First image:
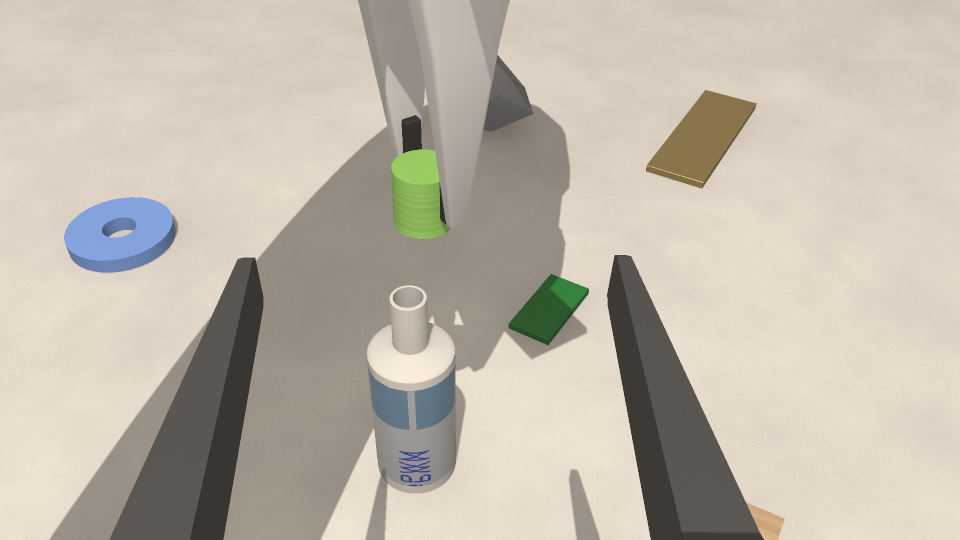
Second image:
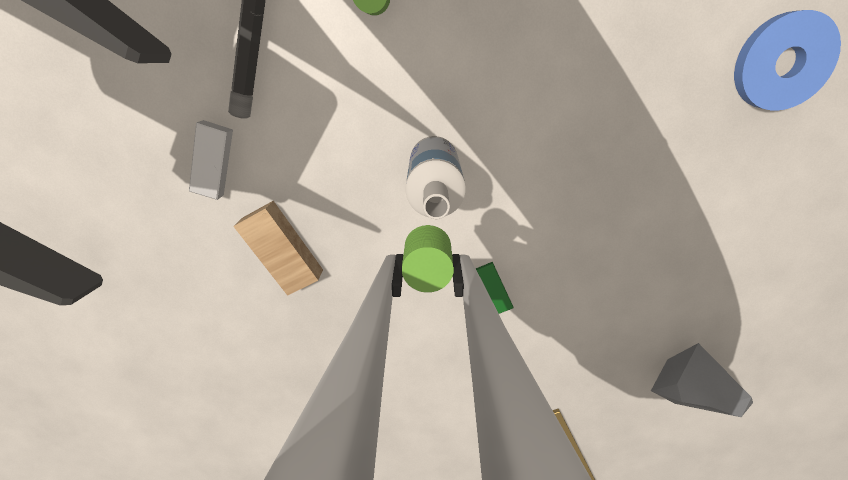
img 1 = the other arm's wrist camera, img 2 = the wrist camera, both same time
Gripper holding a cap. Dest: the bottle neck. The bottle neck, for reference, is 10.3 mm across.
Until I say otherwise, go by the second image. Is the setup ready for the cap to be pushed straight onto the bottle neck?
No. Shift the cap 3.4 mm right and 3.9 mm closer to the camera. Then guide it straight on.
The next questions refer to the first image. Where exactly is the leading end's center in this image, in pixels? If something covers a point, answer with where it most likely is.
(424, 221)
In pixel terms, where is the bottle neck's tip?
(408, 297)
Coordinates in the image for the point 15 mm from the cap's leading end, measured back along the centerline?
(423, 171)
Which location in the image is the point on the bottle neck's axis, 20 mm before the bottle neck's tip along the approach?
(404, 240)
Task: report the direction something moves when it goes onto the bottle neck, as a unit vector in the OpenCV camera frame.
[-0.01, 0.76, 0.65]
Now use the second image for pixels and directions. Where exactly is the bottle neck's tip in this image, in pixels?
(436, 206)
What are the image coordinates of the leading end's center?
(427, 246)
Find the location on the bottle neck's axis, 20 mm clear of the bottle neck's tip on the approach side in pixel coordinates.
(437, 227)
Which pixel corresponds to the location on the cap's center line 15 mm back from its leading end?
(427, 268)
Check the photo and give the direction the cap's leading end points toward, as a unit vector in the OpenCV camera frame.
[0.01, -0.44, 0.90]
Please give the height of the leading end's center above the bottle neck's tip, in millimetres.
26.6 mm
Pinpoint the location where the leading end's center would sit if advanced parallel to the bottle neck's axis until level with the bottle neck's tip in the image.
(427, 216)
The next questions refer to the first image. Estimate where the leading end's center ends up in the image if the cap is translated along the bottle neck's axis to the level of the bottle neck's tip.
(426, 298)
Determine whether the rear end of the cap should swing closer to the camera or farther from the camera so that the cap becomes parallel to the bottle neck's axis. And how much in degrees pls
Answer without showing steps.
0°
